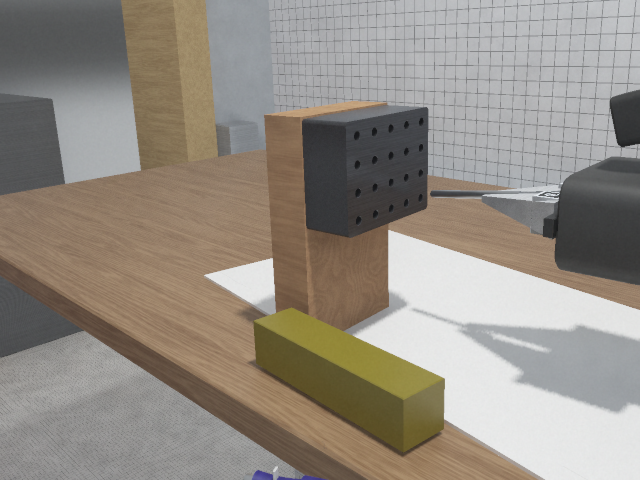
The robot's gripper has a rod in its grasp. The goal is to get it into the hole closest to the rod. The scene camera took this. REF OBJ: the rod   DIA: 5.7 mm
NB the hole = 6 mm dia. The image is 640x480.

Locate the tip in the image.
(431, 193)
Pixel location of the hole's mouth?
(420, 198)
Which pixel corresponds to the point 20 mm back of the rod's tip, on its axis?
(453, 194)
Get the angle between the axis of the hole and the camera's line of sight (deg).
58.2
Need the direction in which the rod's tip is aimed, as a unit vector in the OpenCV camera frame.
[-0.66, -0.07, 0.75]
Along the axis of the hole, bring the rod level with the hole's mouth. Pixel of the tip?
(421, 192)
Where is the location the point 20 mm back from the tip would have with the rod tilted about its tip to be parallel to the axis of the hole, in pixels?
(455, 197)
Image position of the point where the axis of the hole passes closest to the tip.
(430, 199)
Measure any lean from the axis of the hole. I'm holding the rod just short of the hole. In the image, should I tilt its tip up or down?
Up
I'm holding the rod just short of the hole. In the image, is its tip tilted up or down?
Down
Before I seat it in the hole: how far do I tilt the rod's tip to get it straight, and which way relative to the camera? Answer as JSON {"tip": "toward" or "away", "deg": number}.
{"tip": "toward", "deg": 8.5}
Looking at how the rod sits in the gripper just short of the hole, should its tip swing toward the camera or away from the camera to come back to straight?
Its tip should swing 8.5° toward the camera.
